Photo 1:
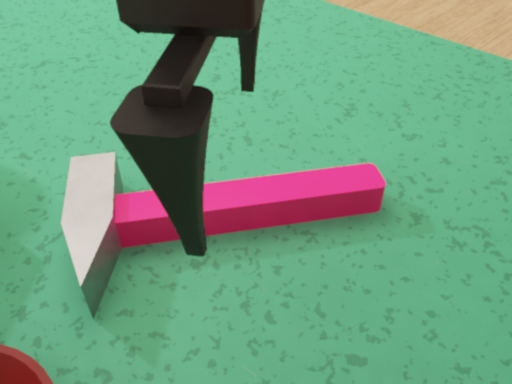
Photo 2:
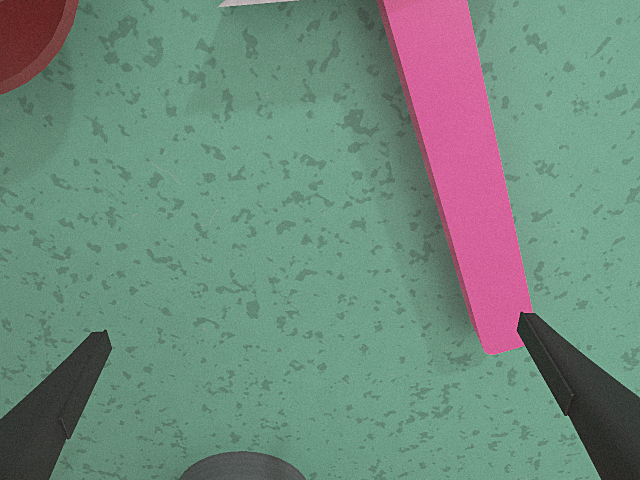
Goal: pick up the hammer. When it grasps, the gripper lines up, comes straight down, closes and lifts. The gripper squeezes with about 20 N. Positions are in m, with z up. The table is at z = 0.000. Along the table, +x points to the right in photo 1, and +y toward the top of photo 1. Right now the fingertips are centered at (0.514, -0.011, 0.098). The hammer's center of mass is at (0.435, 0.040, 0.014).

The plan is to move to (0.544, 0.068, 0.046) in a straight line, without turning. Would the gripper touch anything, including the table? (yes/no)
no
